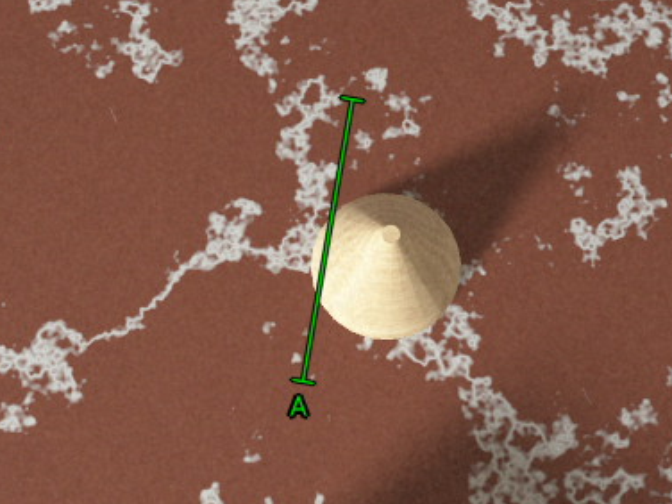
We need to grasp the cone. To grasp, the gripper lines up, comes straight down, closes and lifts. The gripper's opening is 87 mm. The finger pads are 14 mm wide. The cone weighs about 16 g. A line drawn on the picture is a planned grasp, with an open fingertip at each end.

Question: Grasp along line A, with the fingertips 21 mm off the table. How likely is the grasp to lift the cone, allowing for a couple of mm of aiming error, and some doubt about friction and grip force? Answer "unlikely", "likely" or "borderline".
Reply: unlikely
